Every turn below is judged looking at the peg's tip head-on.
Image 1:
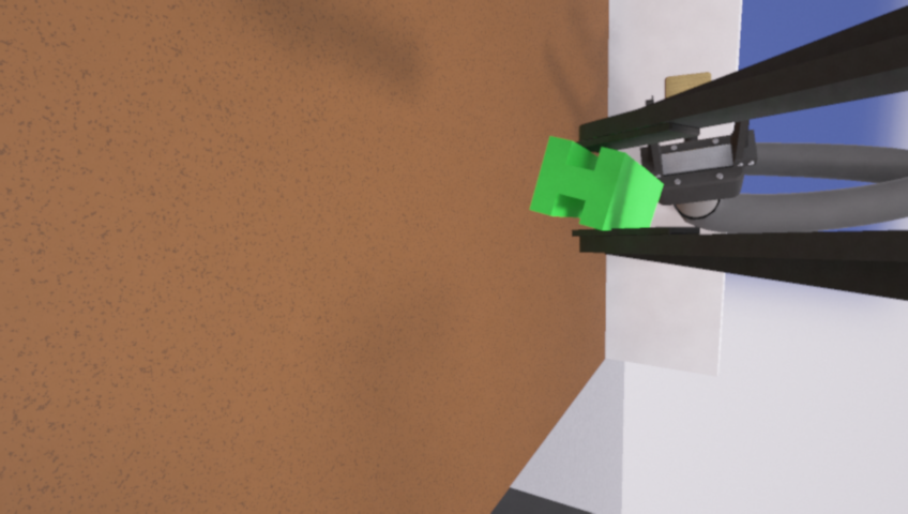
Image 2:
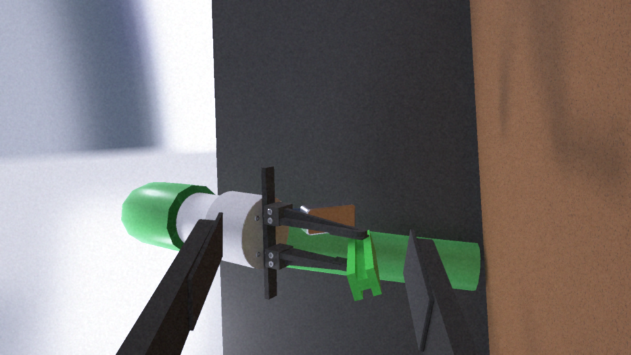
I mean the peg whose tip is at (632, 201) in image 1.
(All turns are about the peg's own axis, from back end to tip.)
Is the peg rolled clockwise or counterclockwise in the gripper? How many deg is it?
counterclockwise, 17°
